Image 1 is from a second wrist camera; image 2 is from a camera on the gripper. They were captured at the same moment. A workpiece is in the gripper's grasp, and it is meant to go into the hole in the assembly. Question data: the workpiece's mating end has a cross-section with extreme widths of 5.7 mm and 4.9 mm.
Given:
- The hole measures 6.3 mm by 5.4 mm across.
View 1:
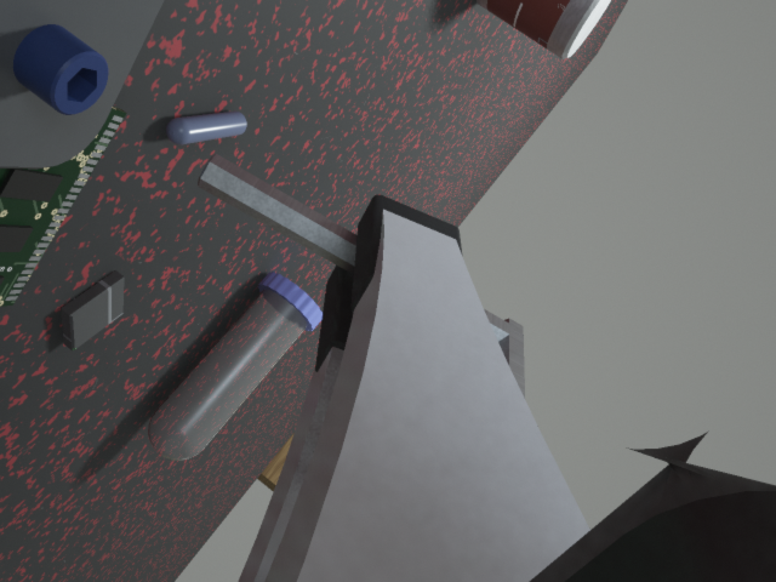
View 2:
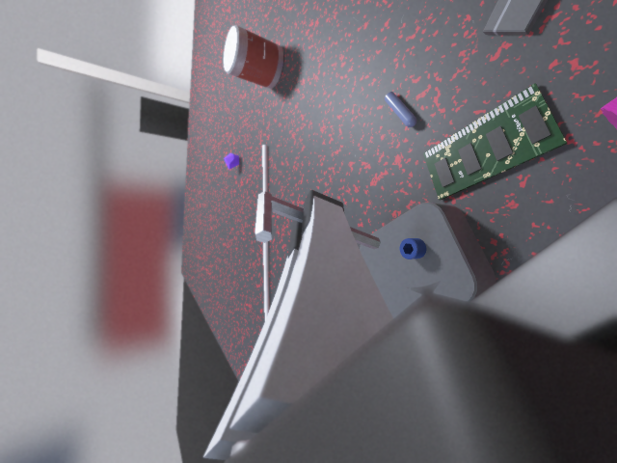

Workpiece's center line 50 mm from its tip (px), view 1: (481, 327)
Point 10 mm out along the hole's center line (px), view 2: (395, 249)
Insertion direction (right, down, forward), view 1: [-0.80, -0.59, 0.13]
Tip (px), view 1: (205, 169)
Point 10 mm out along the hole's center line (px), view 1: (132, 122)
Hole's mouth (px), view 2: (408, 248)
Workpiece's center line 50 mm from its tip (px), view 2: (277, 206)
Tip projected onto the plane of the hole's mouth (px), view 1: (96, 88)
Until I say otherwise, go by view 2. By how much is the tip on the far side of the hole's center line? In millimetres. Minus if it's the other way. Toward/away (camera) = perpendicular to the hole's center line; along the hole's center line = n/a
1
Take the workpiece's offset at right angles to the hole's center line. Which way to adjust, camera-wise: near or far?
Near.
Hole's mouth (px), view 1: (82, 85)
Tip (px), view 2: (377, 243)
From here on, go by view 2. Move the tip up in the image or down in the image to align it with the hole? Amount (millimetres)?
Down, 3 mm
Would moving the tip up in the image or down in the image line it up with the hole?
Down
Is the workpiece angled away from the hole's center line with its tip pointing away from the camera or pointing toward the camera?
Toward
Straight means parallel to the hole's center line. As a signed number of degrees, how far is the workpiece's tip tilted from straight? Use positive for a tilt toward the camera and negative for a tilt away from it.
+9°
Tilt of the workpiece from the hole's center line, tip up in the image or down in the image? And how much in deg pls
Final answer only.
Down, 18°
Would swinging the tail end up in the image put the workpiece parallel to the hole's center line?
No
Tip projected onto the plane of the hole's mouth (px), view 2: (405, 242)
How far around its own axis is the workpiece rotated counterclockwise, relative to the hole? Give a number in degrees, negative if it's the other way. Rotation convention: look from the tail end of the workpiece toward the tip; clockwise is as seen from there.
18
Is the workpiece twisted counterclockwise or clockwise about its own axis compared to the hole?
Counterclockwise
